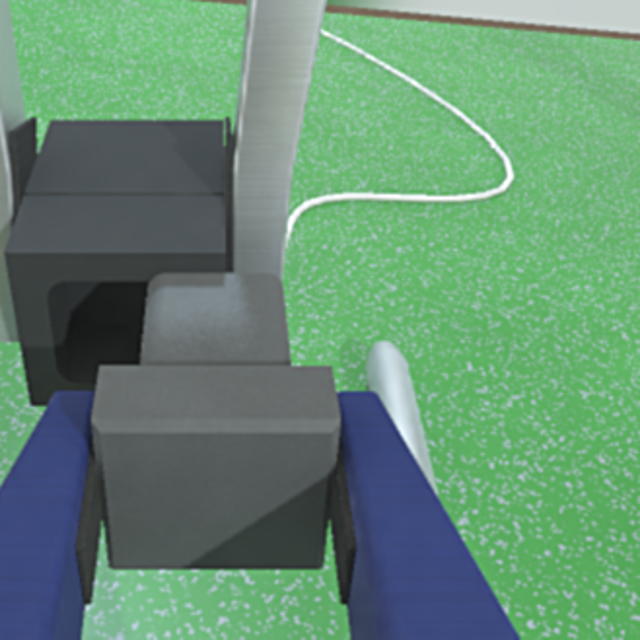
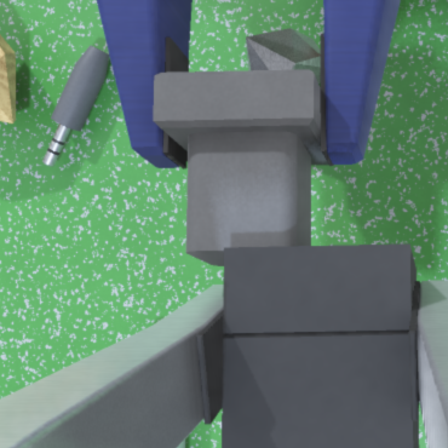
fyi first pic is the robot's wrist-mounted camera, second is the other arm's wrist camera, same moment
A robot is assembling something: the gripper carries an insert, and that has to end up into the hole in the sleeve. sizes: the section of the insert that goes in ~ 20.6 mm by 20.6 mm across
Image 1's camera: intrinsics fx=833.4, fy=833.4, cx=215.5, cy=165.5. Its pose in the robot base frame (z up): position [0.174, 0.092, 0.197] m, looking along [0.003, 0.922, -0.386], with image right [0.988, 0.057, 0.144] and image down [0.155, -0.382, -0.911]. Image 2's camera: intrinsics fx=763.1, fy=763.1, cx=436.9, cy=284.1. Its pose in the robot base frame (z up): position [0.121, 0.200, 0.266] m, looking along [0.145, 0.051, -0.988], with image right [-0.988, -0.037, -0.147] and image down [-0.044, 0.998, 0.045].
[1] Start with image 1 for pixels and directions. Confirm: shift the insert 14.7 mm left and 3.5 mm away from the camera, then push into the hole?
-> Yes. It's already straight, so go ahead.

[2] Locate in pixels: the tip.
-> (216, 324)

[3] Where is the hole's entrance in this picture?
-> (121, 334)

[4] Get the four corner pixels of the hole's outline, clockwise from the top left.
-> (44, 280), (190, 280), (192, 384), (58, 384)

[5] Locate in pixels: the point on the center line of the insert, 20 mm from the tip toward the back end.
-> (216, 425)

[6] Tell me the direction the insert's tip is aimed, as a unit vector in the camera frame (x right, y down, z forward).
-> [0.00, -0.53, 0.85]

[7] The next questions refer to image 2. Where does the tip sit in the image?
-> (252, 258)

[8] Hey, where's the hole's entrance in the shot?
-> (330, 259)

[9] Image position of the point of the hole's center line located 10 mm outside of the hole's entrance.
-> (330, 209)

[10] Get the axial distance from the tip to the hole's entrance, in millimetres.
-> 0.2

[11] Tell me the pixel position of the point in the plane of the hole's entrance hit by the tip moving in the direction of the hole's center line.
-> (252, 259)

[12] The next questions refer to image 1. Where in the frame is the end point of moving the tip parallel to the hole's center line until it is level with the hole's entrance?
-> (216, 323)
